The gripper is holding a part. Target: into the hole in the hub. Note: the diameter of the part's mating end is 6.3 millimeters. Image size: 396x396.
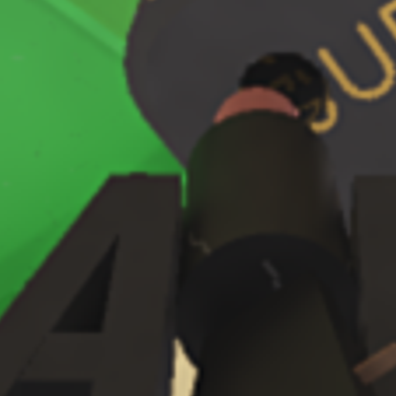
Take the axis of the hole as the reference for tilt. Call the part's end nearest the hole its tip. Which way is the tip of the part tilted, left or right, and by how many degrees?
Left, 2 degrees
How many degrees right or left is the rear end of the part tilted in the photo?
2° right.
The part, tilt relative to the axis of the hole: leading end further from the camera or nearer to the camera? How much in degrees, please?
Further, 2°
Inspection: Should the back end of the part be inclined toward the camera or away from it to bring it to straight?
The back end should be inclined 2° away from the camera.
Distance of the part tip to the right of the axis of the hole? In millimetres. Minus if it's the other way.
-1.9
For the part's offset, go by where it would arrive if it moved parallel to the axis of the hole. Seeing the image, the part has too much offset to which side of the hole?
The left
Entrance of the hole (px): (282, 95)
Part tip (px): (257, 125)
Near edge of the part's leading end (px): (257, 86)
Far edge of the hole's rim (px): (281, 136)
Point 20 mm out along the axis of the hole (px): (283, 214)
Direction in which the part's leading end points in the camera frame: [-0.10, -0.28, 0.95]
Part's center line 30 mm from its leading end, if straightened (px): (247, 356)
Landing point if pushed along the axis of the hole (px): (258, 100)
